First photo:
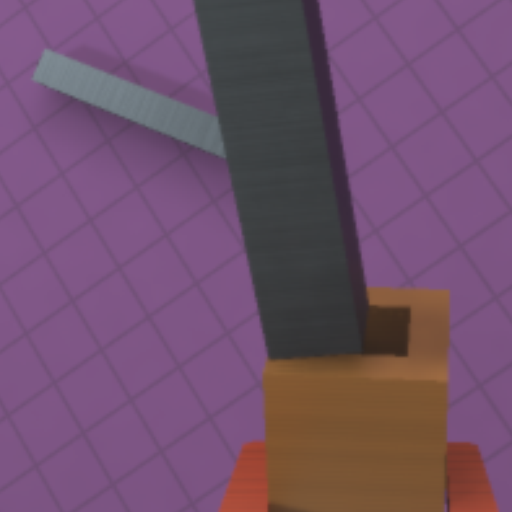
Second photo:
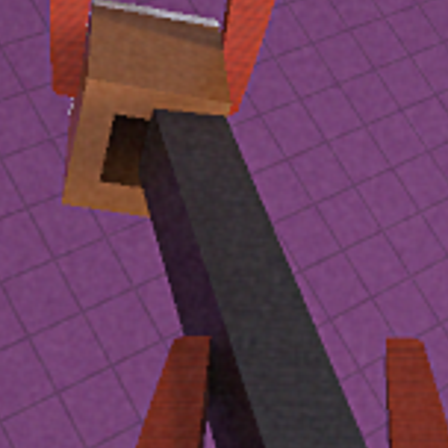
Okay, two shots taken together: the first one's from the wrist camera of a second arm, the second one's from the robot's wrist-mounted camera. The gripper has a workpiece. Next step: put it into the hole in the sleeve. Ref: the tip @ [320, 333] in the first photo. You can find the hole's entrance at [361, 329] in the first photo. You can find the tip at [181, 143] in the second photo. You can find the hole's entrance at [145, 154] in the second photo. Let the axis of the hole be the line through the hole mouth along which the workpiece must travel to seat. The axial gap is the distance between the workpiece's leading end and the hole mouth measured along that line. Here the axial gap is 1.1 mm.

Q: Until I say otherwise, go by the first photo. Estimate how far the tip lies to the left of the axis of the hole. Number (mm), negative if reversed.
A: 4.3

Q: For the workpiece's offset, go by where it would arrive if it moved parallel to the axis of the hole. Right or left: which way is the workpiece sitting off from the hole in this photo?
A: left

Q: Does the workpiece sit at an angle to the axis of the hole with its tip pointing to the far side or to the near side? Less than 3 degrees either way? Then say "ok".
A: ok

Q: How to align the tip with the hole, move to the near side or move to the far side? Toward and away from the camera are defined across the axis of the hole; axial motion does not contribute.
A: far side

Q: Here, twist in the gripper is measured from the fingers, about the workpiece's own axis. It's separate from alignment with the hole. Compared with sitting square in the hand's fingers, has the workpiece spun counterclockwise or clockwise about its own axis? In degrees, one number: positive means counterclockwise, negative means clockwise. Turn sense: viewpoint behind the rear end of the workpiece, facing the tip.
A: -15

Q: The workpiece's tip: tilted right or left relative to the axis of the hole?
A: right

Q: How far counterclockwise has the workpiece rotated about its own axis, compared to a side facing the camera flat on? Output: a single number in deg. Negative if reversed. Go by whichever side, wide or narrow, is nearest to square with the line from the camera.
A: -12
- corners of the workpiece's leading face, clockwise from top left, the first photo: [282, 313], [369, 305], [362, 353], [269, 361]
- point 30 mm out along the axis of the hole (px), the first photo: [361, 62]
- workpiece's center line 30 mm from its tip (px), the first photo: [270, 62]
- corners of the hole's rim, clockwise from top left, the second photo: [114, 113], [192, 126], [175, 193], [99, 181]
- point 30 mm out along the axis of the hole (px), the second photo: [148, 287]
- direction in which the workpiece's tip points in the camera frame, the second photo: [-0.26, -0.42, 0.87]
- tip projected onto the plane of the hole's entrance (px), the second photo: [181, 139]
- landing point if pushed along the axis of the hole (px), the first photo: [321, 342]
